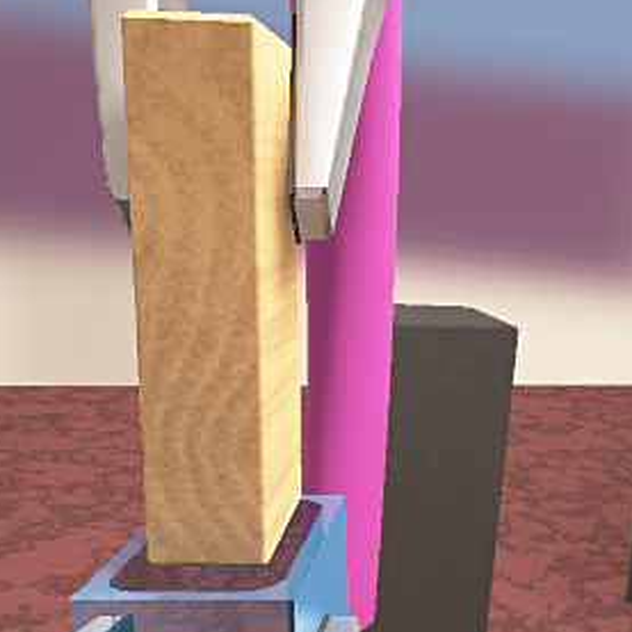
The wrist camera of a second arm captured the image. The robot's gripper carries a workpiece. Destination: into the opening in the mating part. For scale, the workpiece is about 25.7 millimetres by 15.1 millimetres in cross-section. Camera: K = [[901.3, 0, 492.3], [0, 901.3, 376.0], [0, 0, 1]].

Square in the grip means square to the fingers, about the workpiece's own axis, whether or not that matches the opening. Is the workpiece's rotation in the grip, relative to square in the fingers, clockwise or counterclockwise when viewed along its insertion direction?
Clockwise
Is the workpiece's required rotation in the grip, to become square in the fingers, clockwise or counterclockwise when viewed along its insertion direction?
Counterclockwise
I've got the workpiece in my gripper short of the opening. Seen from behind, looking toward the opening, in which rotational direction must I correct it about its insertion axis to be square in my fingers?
Counter-clockwise
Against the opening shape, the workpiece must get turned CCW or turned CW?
CW
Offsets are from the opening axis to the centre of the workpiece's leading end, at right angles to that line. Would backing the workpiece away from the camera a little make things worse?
Yes
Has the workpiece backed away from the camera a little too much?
Yes
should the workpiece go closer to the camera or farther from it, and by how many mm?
closer to the camera, 2 mm
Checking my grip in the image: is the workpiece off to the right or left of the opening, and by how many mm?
Right, 1 mm
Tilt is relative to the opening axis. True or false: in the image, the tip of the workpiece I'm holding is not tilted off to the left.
False
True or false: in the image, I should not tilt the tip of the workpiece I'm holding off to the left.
True
